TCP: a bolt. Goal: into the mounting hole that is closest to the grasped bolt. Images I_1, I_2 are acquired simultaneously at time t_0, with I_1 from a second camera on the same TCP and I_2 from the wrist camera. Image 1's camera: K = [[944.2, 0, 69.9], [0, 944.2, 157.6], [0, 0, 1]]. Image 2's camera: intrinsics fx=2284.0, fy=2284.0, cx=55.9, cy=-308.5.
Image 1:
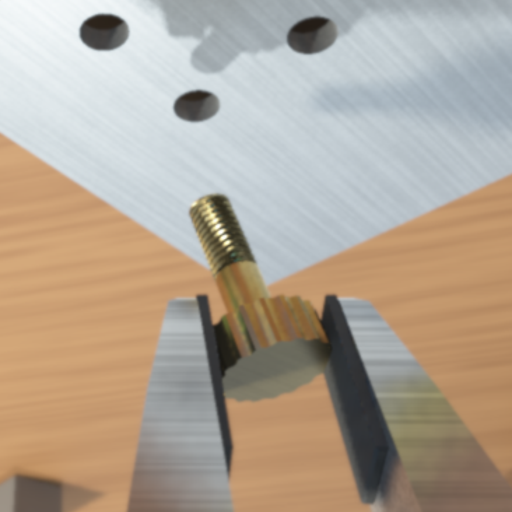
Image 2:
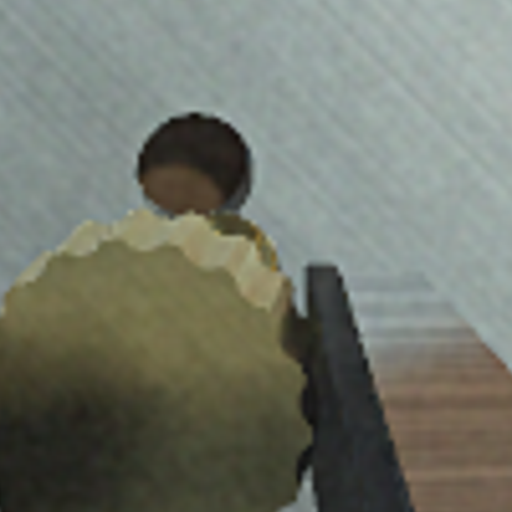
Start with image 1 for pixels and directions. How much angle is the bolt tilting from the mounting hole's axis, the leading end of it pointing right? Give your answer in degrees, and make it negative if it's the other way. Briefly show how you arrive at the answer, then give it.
Leading end at [208, 206]
20 mm back along its center line: [260, 331]
If it were straight, that would be at [223, 336]
The difference has a component of 37.3 px right
At about 8.3 px/mm, that's 37.3 / 8.3 = 4.5 mm
Its back end leans asin(4.5 / 20) = 13° that way, so its leading end points left
Answer: -13

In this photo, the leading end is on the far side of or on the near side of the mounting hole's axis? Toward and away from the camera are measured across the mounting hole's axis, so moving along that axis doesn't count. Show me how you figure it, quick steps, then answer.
Leading end at [208, 206], mounting hole at [196, 106]
Gap along the axis ≈ 20.0 mm
Pushed straight in, it lands at [197, 100]
Its miss has a component of 5.7 px to the near side
Scale that way ≈ 4.59 px/mm
Offset = 5.7 / 4.59 = 1.2 mm
Answer: near side
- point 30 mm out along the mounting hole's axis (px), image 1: [214, 273]
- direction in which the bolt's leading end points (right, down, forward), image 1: [-0.22, -0.73, 0.65]
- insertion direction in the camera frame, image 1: [0.01, -0.76, 0.65]
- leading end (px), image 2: [224, 267]
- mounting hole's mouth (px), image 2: [195, 172]
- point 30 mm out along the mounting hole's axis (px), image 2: [241, 288]
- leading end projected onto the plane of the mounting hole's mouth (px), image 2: [196, 193]

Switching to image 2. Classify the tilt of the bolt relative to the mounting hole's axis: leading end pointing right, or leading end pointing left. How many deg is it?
right, 13°
